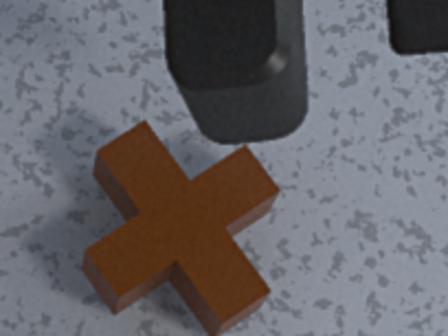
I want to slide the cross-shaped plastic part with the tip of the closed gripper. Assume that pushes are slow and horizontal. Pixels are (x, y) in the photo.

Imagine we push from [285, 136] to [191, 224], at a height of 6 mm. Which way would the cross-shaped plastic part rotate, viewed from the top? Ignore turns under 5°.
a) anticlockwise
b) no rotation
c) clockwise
b
